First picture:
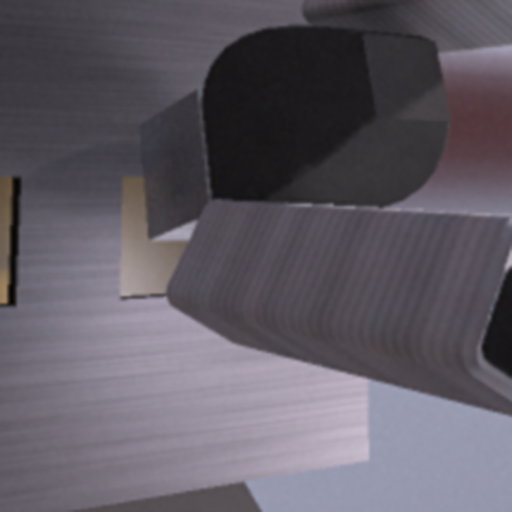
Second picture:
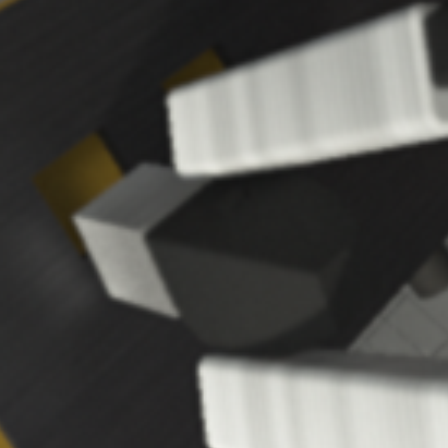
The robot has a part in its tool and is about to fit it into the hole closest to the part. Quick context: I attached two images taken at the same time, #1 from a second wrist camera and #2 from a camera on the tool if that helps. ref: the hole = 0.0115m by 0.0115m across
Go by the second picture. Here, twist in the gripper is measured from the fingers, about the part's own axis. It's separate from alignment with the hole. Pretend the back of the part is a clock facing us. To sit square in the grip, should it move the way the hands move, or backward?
It should move the way the hands move, 29°.

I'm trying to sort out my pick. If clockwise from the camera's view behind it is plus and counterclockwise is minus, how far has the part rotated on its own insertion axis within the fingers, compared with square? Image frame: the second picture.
-29°

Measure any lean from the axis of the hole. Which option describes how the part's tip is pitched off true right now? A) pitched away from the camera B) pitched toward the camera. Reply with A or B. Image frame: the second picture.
B

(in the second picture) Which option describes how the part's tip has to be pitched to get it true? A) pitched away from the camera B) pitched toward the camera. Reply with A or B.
A

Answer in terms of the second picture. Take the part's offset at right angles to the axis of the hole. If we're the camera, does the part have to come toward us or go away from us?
toward us

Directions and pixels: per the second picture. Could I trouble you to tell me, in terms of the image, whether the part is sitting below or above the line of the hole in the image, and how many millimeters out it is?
Below, 5 mm

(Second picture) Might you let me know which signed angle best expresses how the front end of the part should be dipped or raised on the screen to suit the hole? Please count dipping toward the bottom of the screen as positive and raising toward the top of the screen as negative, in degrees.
+13°
